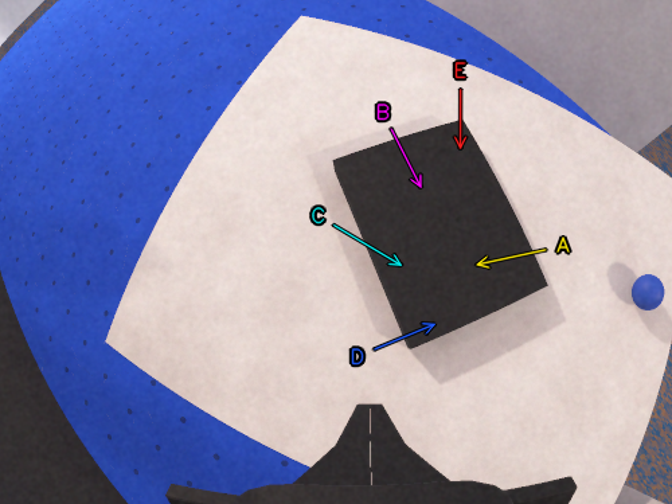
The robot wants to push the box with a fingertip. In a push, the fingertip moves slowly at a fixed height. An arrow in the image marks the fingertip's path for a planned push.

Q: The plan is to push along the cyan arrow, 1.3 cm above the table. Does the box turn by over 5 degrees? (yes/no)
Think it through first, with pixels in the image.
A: The push goes from (333, 225) to (400, 264).
In the image, it goes mostly right.
The center of mass is at (439, 224).
The push's line passes below the center of mass.
Pushing right, below the center of mass, turns it counterclockwise.
Answer: yes
